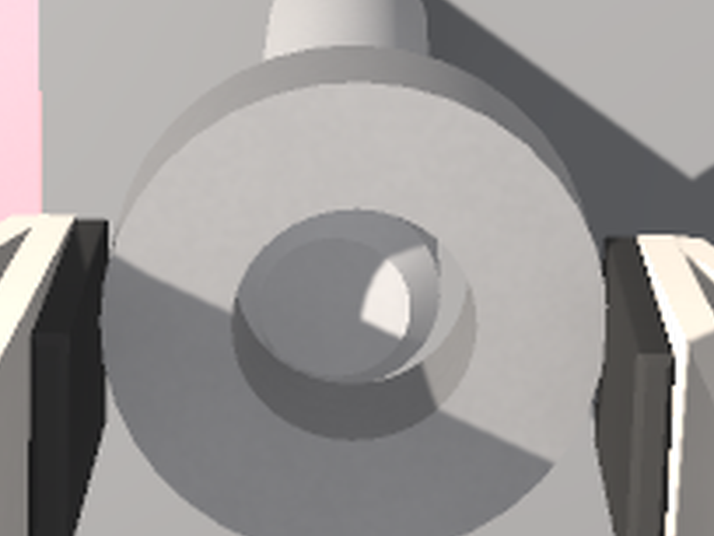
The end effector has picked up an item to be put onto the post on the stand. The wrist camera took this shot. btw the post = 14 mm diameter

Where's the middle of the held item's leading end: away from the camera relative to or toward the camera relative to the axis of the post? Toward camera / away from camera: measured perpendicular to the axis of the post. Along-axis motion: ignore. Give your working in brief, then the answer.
Leading end at (351, 274), post at (334, 307)
Gap along the axis ≈ 2.7 mm
Pushed straight on, it lands at (352, 255)
Its miss has a component of 53.3 px toward the camera
Scale that way ≈ 13.94 px/mm
Offset = 53.3 / 13.94 = 3.8 mm
Final answer: toward
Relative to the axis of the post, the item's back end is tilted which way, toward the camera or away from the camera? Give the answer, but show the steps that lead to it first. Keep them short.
Leading end at (351, 274)
10 mm back along its center line: (355, 341)
If it were straight, that would be at (349, 352)
The difference has a component of 10.8 px toward the camera
At about 15.17 px/mm, that's 10.8 / 15.17 = 0.7 mm
Its back end leans asin(0.7 / 10) = 4° that way, so its leading end points away from the camera
Final answer: toward
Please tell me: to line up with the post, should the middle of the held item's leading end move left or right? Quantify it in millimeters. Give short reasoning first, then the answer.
Leading end at (351, 274), post at (334, 307)
Gap along the axis ≈ 2.7 mm
Pushed straight on, it lands at (352, 255)
Its miss has a component of 15.8 px right
Scale that way ≈ 15.25 px/mm
Offset = 15.8 / 15.25 = 1.0 mm
Final answer: left, 1.0 mm
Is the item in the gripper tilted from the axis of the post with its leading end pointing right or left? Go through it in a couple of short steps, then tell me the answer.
Leading end at (351, 274)
10 mm back along its center line: (355, 341)
If it were straight, that would be at (349, 352)
The difference has a component of 5.2 px right
At about 16.73 px/mm, that's 5.2 / 16.73 = 0.3 mm
Its back end leans asin(0.3 / 10) = 2° that way, so its leading end points left
Final answer: left
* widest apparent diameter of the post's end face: 151 px
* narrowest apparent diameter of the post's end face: 137 px
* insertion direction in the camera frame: [0.02, -0.24, 0.97]
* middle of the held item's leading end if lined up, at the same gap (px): (333, 328)
